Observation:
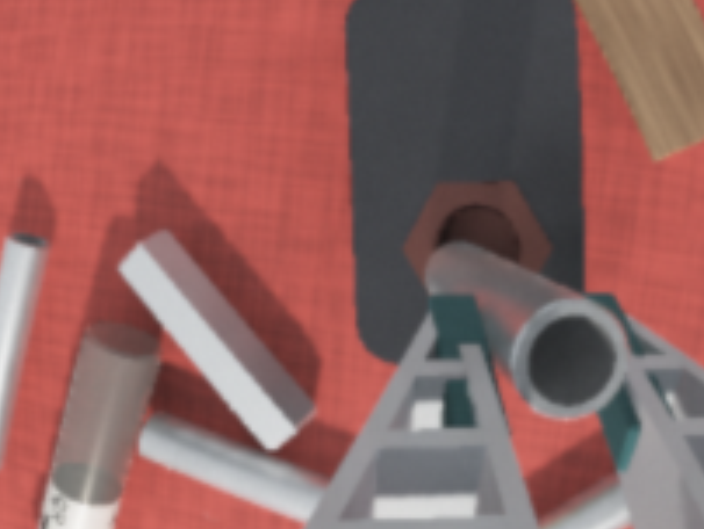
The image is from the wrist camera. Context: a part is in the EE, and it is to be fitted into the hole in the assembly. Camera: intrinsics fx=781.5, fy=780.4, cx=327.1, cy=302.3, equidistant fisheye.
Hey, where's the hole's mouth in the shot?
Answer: (476, 248)

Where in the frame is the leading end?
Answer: (458, 275)

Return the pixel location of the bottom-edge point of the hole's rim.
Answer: (475, 287)

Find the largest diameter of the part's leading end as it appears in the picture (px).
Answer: 67

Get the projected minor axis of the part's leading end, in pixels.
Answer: 65

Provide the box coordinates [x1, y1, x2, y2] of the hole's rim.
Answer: [437, 208, 516, 287]

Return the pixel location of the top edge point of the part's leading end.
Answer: (459, 241)

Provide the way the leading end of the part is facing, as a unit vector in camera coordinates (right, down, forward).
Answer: [0.00, -0.16, 0.99]

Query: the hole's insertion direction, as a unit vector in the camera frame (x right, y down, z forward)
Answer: [0.28, -0.16, 0.95]

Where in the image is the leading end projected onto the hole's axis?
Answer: (475, 250)

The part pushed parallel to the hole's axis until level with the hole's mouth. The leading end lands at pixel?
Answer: (460, 273)

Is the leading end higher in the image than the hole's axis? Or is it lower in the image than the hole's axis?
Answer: Lower

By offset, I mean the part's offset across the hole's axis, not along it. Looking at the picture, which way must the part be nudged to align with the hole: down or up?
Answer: Up

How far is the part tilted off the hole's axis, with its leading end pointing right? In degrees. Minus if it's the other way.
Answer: -16

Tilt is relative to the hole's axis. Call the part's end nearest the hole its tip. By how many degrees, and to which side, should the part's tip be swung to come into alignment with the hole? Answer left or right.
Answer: 16 degrees, right
